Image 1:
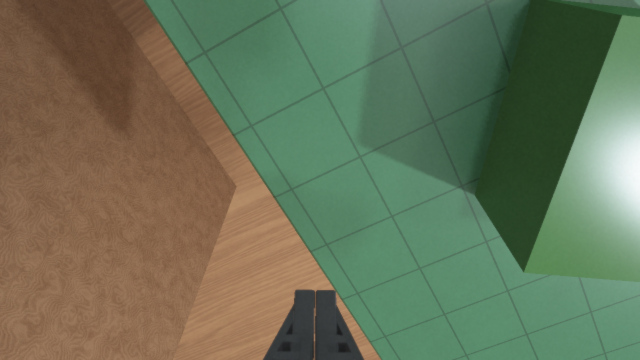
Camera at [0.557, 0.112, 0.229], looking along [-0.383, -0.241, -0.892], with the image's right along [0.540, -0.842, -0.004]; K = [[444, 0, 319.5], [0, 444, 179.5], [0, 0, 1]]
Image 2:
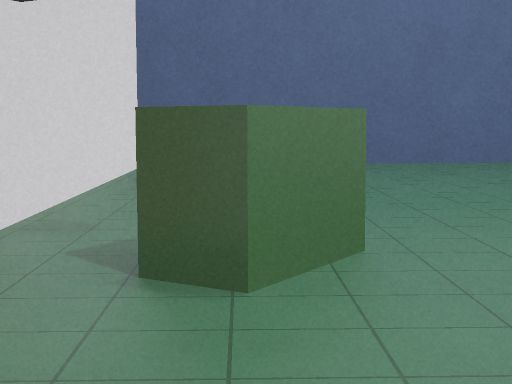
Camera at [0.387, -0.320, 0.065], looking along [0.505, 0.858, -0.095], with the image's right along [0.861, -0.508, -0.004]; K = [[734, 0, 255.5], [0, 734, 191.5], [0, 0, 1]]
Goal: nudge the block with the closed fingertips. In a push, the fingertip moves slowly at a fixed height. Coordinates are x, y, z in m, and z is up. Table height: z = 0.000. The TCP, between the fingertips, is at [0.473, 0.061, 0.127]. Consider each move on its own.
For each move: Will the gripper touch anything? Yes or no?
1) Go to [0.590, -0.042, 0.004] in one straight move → Yes
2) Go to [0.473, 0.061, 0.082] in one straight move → No
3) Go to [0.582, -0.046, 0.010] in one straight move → Yes
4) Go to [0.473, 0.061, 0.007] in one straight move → No
